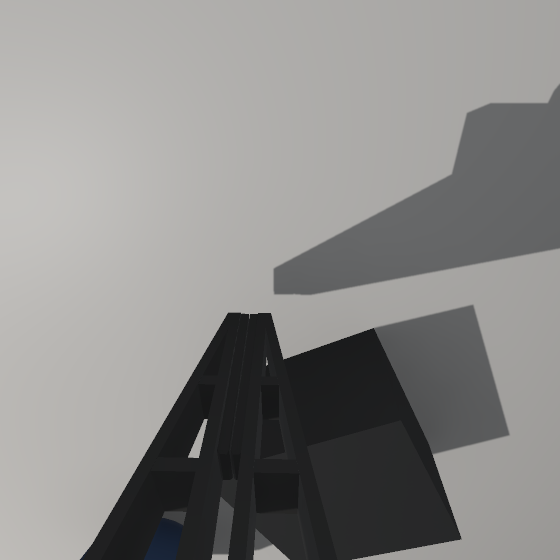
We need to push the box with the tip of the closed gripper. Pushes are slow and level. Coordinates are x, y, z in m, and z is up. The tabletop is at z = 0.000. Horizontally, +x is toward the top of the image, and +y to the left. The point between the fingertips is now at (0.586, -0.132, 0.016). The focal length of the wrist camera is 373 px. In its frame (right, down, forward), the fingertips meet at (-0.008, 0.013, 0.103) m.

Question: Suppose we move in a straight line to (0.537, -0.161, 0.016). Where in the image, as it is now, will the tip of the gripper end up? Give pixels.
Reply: (342, 437)

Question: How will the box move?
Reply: It slides, and turns clockwise by about 20° (seen from above).
